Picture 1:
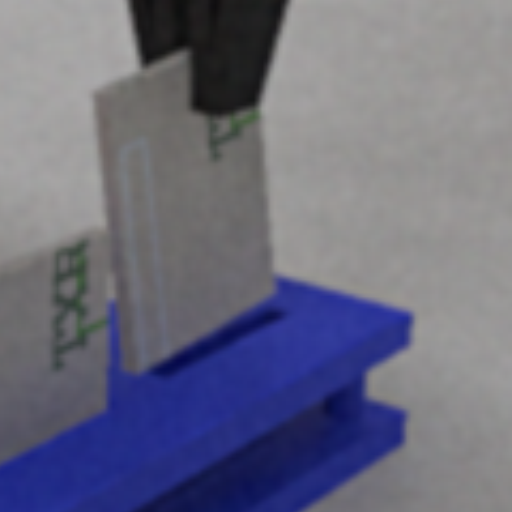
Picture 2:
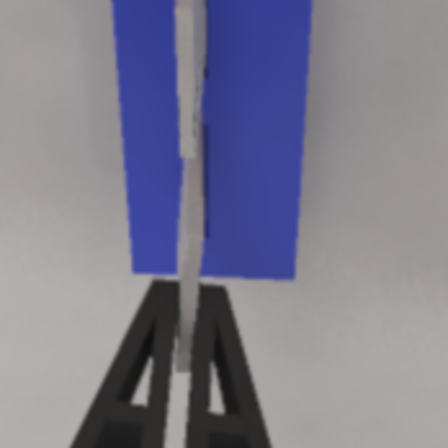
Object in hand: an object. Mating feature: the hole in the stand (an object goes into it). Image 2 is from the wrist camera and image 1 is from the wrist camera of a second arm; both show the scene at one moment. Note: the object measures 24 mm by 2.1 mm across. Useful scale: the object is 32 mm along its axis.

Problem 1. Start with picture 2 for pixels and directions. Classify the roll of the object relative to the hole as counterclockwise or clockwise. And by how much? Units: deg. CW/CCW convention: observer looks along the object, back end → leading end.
5 deg clockwise

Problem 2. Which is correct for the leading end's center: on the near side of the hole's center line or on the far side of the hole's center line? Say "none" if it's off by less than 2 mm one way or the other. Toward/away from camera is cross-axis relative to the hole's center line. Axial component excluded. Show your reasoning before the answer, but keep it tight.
Picture 2: leading end at (189, 172), hole at (198, 184)
Picture 1: leading end at (201, 331), hole at (218, 339)
Let g be the gap along the axis, d the offset away from picture 2's camera, and s the offset to the right in picture 2
s ≈ -1.6 mm
In picture 2 it looks -1.8 mm out along the axis: 0.67 g + 0.74 d + 0.01 s = -1.8
In picture 1 it looks 0.8 mm out along the axis: 0.92 g + 0.3 d + 0.24 s = 0.8
Solving: g = 2.9 mm, d = -5.1 mm
=> near side

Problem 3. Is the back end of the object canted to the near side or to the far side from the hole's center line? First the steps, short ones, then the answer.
If it were straight, the object would be seen about 42° from end-on
It's seen about 35° from end-on
Its back end leans 42 - 35 = 7° to the near side, so its leading end points to the far side
=> near side

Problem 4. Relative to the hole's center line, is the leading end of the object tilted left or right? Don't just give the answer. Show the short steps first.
Leading end at (189, 172)
30 mm back along its center line: (188, 298)
If it were straight, that would be at (175, 316)
The difference has a component of 11.6 px right
At about 7.31 px/mm, that's 11.6 / 7.31 = 1.6 mm
Its back end leans asin(1.6 / 30) = 3° that way, so its leading end points left
=> left
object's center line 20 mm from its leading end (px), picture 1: (185, 163)
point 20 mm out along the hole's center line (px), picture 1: (225, 172)
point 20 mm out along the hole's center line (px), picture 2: (190, 273)
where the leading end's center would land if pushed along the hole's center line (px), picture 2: (190, 160)
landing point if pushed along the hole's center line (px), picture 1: (201, 355)

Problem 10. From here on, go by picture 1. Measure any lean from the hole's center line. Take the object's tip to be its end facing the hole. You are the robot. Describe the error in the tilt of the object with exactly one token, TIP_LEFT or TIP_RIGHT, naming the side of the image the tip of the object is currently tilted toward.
TIP_RIGHT

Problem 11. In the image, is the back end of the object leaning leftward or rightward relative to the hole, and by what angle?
Leftward, 7°
